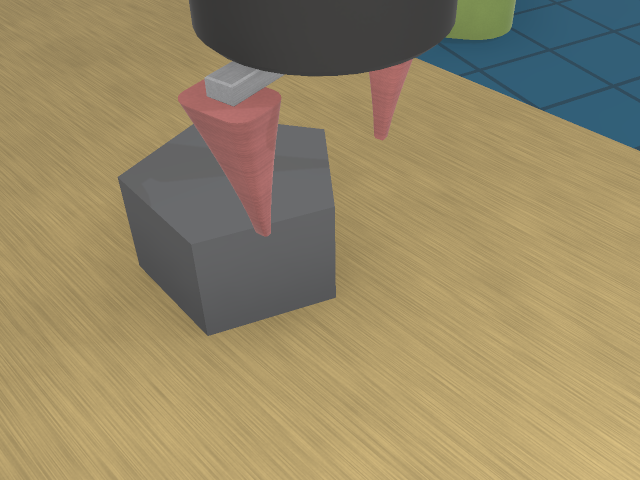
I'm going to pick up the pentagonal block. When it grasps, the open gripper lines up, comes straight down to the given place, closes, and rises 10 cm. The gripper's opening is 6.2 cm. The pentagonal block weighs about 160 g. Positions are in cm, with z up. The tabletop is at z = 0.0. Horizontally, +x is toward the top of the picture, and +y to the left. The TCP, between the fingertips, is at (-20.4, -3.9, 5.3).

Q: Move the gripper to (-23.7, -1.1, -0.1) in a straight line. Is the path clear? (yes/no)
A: no
